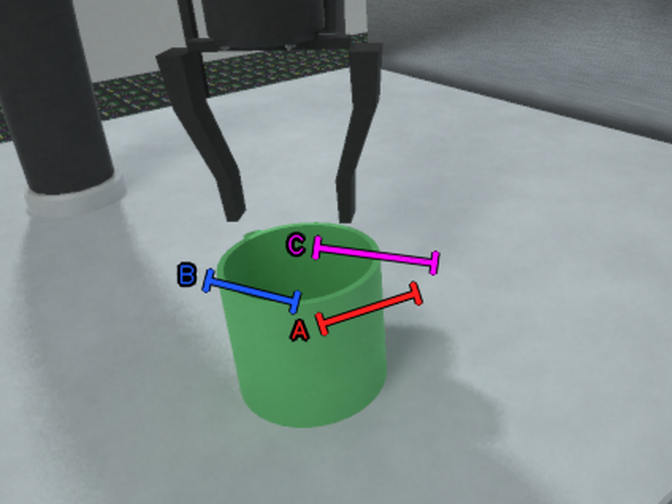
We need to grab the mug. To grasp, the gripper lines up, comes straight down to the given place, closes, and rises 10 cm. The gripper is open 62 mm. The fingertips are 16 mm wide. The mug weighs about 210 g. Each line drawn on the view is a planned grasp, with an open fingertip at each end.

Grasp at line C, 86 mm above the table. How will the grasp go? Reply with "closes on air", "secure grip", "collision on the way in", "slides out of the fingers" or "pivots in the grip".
closes on air
